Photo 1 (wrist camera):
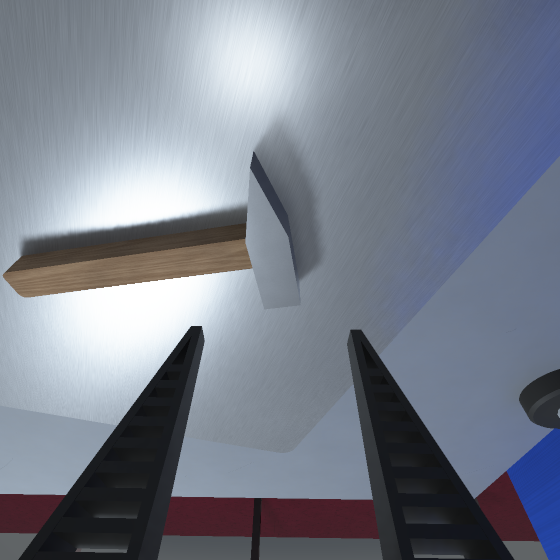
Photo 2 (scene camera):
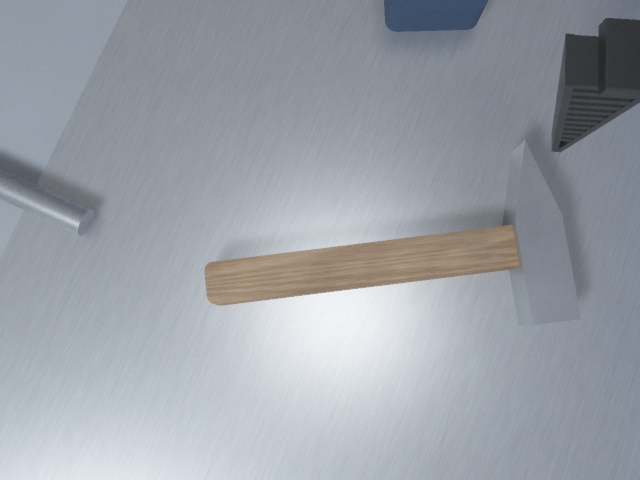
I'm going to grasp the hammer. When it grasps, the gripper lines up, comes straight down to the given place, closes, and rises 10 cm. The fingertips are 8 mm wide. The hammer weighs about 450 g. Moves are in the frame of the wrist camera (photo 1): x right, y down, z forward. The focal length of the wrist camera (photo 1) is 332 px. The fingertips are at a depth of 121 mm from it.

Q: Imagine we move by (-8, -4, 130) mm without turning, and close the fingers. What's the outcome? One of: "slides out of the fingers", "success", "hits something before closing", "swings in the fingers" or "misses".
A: misses

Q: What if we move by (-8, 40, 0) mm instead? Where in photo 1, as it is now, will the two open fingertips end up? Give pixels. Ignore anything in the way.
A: (182, 442) and (327, 445)

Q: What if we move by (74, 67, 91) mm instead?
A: (351, 416) and (434, 418)

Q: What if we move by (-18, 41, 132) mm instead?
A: (219, 359) and (289, 361)
